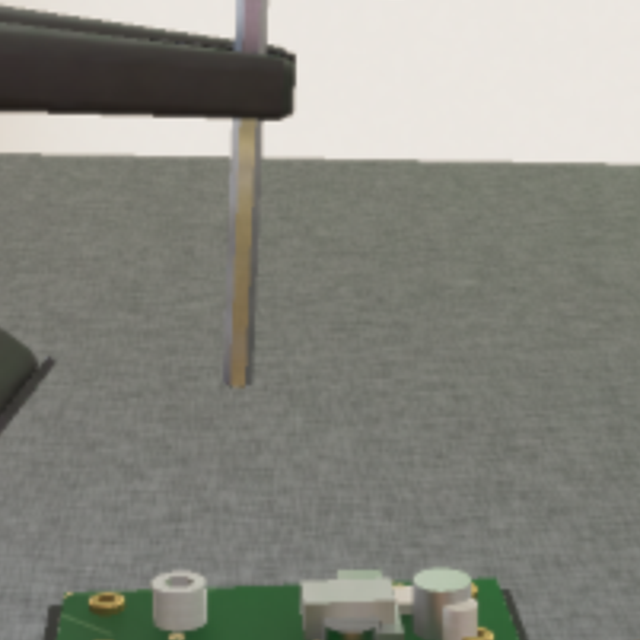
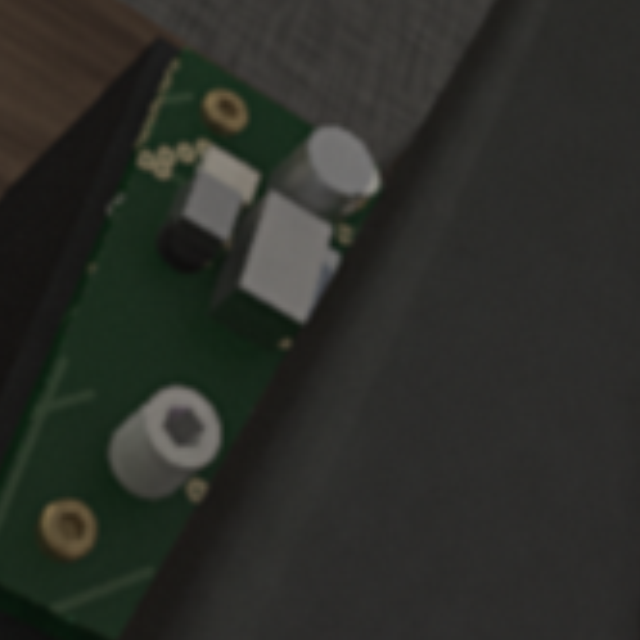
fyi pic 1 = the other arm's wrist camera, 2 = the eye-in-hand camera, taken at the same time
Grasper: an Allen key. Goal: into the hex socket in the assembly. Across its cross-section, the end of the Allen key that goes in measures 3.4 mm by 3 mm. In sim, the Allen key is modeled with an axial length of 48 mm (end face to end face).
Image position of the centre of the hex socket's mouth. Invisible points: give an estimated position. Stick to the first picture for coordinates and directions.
(178, 582)

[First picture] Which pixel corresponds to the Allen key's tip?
(237, 384)

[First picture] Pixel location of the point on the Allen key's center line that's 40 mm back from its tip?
(251, 27)

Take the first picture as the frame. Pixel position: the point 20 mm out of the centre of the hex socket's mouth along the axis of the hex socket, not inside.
(171, 425)

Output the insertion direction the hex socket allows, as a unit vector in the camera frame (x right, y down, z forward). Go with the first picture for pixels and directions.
[-0.05, 0.91, 0.41]

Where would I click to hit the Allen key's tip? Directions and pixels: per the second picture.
(393, 180)

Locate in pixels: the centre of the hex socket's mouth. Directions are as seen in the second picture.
(183, 426)

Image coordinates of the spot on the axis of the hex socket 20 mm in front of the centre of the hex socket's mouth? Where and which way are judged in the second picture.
(336, 293)

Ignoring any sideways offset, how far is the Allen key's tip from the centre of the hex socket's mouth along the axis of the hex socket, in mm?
24.8 mm

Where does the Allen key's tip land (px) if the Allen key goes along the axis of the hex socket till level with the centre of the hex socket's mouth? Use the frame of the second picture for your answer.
(208, 345)

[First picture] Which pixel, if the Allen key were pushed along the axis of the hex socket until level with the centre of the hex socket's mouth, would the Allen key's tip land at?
(243, 579)

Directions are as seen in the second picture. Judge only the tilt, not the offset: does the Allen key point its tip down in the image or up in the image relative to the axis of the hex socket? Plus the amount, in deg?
Hard to tell from this view: probably between 2 degrees up and 26 degrees down. A closer look or another angle would help.

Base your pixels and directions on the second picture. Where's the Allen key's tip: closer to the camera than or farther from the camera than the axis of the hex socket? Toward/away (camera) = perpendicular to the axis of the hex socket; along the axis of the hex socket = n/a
Farther

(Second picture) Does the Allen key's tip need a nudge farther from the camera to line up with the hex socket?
No

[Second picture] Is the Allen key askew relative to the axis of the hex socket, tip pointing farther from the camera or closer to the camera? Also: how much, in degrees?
Unclear from this view: probably between 27 degrees closer and 1 degree farther. A closer look or another angle would help.

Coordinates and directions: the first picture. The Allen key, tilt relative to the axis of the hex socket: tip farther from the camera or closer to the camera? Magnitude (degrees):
Closer, 1 degree
